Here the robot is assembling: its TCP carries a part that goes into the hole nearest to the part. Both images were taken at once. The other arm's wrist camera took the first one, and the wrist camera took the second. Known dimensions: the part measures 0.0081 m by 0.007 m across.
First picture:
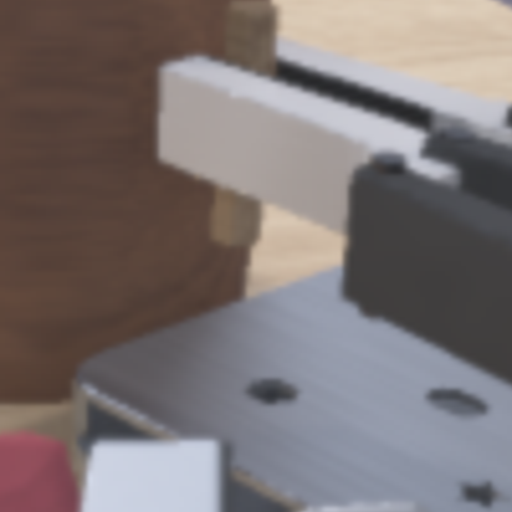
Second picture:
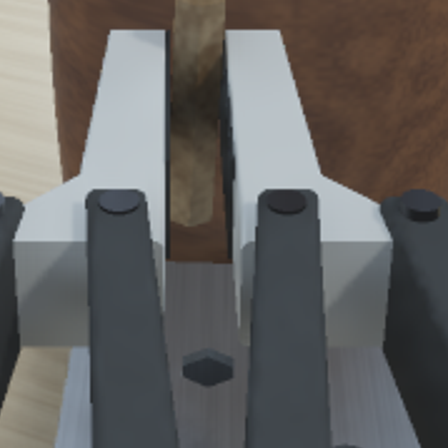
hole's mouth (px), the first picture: (272, 391)
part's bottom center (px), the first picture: (236, 238)
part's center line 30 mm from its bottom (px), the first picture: (250, 51)
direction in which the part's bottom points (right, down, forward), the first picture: [-0.04, 0.87, 0.49]
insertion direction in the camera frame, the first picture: [-0.02, 0.86, 0.51]
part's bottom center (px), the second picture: (188, 212)
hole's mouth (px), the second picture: (207, 367)
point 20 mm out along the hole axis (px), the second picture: (210, 264)
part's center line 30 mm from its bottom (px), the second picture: (198, 39)
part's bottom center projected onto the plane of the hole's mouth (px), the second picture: (186, 339)
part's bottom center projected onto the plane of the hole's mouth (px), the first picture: (227, 382)

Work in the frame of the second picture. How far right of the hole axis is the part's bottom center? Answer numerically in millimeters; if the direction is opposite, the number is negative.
-3.6

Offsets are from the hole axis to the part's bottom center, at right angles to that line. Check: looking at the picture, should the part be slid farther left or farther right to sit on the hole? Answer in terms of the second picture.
Farther right

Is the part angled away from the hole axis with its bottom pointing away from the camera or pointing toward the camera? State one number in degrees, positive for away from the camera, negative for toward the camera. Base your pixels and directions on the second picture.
0

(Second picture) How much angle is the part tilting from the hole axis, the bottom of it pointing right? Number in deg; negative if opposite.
-2

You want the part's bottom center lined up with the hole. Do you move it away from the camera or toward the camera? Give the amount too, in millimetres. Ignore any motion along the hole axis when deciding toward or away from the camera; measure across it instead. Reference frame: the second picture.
toward, 6.6 mm

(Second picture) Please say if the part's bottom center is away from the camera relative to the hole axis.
yes
